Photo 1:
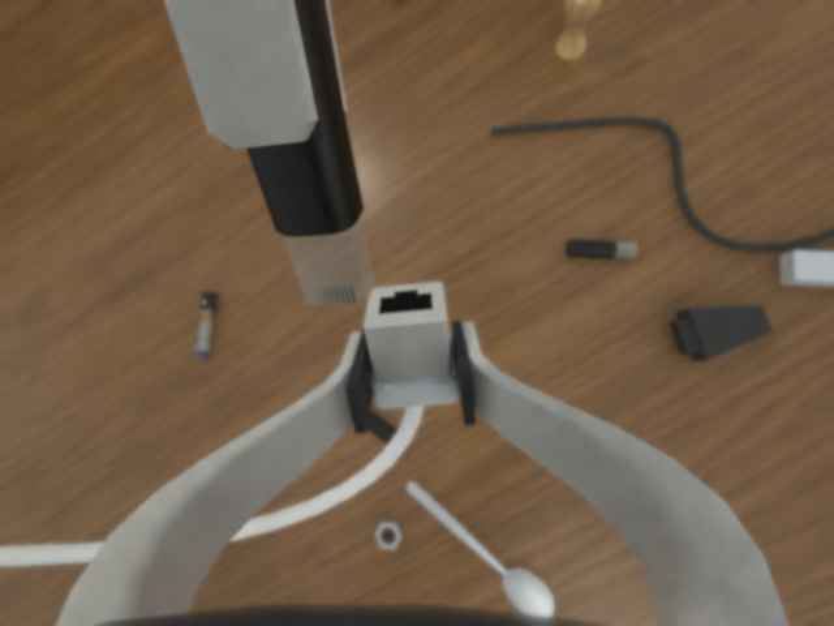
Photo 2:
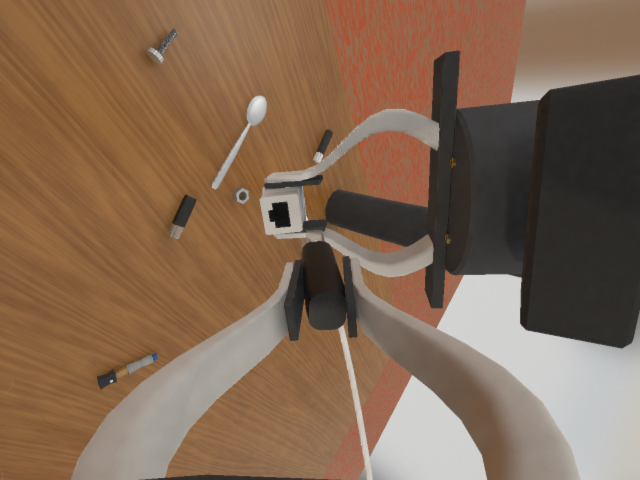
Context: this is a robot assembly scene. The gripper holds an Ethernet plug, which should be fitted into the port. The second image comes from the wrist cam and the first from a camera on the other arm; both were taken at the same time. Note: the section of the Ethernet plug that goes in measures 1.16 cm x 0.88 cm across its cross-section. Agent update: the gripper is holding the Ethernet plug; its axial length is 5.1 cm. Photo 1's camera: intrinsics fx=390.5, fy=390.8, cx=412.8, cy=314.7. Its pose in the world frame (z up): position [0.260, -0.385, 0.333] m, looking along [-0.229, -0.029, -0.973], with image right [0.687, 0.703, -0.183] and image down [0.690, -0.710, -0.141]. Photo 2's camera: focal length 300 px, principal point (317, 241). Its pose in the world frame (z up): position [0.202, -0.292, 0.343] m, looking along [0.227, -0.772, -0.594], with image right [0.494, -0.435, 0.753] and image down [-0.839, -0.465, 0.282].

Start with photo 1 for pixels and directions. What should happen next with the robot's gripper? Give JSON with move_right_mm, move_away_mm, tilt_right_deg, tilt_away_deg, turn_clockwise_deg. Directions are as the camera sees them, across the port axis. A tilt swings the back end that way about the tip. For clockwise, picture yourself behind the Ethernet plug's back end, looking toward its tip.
{"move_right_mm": 12.7, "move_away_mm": 11.8, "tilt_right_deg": 1, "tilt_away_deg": 4, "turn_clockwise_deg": -8}
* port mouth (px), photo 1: (405, 303)
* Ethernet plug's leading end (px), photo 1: (341, 294)
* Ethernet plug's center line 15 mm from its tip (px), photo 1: (321, 220)
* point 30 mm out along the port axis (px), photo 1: (386, 170)
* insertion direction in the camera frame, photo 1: [0.11, 0.83, 0.55]
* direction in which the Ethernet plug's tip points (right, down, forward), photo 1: [0.12, 0.79, 0.60]
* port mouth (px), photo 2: (281, 215)
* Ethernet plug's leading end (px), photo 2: (313, 242)
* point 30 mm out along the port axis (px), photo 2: (274, 239)
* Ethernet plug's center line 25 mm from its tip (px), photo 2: (319, 268)
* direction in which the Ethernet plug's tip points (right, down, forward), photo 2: [-0.09, -0.38, 0.92]
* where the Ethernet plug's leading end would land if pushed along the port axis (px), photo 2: (313, 232)
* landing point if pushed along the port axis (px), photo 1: (353, 343)

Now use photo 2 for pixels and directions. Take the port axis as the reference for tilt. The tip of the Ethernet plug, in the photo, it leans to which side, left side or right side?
left

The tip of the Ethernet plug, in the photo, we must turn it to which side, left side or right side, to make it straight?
right
